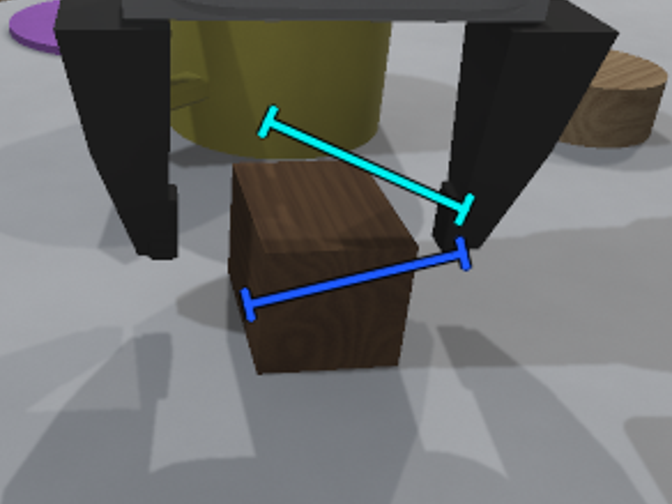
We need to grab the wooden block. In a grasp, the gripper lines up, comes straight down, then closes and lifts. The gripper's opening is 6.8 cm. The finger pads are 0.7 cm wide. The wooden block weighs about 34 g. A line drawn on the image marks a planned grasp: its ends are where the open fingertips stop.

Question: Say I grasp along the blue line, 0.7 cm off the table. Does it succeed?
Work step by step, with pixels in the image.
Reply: Open fingertips: (248, 304) and (462, 253)
Way in: a finger hits the wooden block at (254, 224).
Answer: No.
